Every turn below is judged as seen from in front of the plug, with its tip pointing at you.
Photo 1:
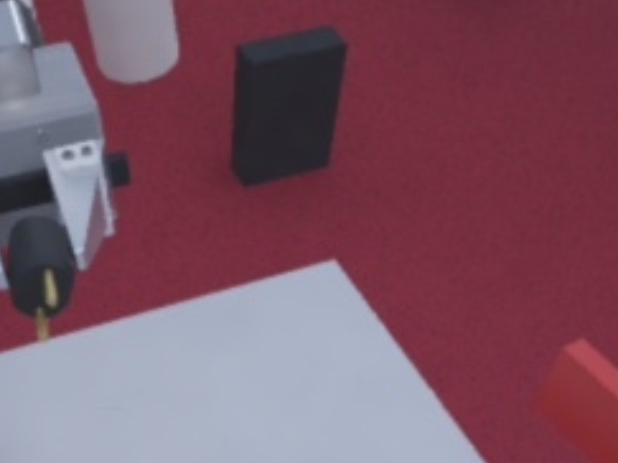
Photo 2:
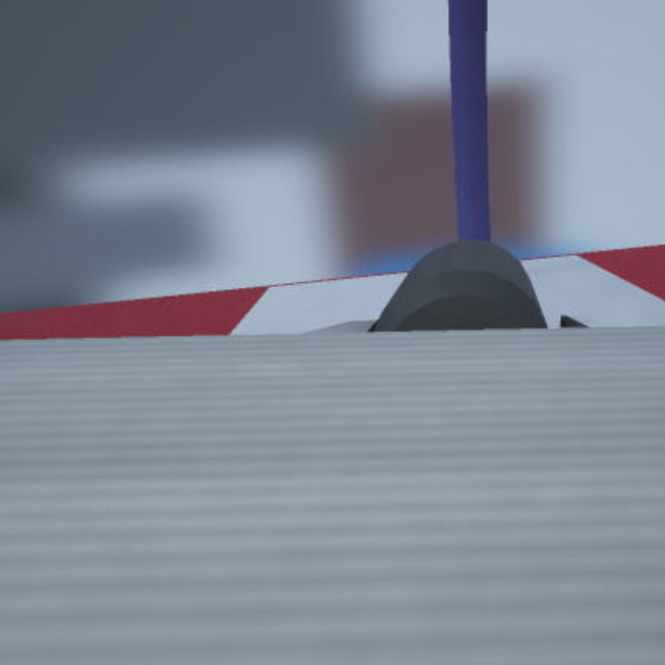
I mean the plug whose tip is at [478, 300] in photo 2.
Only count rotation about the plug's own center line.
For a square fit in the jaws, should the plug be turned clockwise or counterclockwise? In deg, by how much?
counterclockwise, 22 degrees
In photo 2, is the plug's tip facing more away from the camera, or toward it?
away
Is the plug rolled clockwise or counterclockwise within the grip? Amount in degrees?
clockwise, 22 degrees
